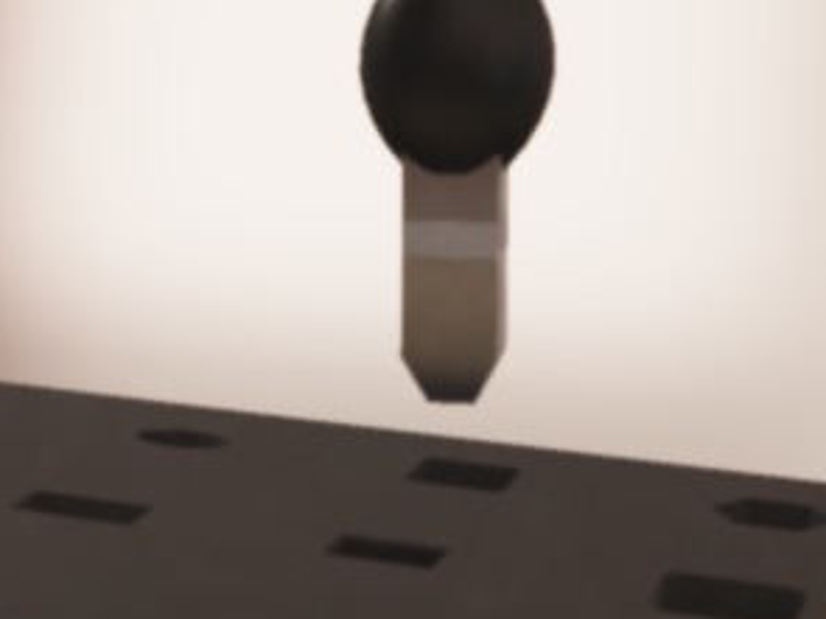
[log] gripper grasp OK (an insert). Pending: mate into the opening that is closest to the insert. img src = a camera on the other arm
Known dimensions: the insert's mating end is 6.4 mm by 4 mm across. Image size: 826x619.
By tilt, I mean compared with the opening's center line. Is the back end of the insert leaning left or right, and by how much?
Left, 3°

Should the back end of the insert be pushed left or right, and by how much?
Right, 3°

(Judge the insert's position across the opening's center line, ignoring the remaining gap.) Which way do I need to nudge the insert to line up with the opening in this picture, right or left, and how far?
Left, 4 mm

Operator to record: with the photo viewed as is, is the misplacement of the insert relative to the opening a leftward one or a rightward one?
Rightward
